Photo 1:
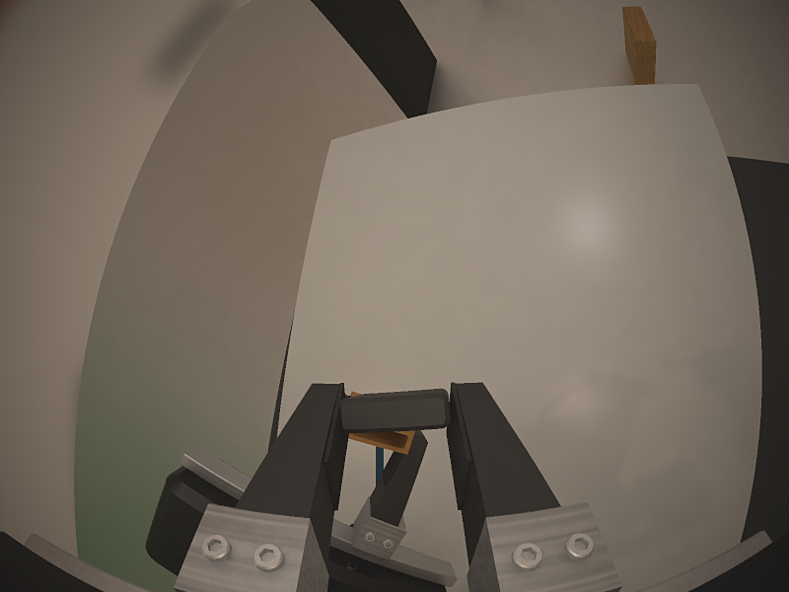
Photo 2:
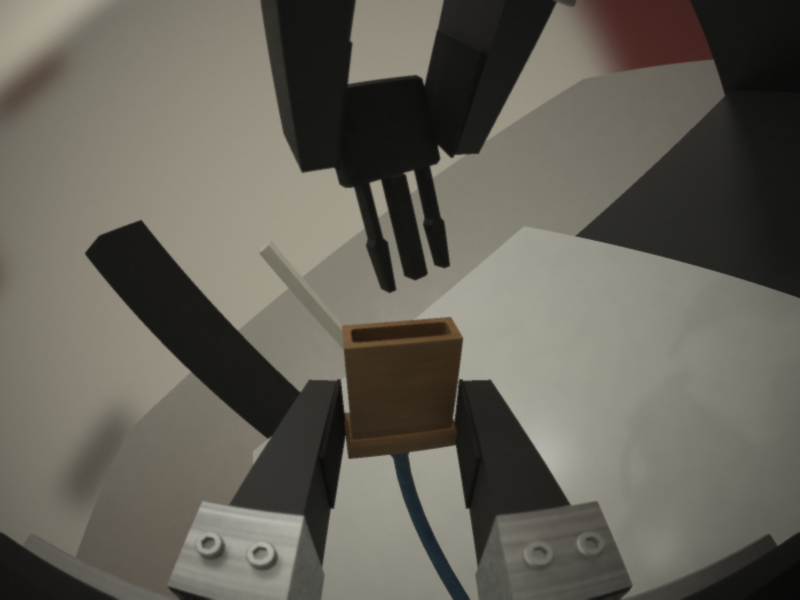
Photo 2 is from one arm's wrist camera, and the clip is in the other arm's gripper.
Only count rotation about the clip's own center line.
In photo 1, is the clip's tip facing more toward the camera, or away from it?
Away
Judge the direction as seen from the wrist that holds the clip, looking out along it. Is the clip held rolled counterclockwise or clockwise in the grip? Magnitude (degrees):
Counterclockwise, 4 degrees
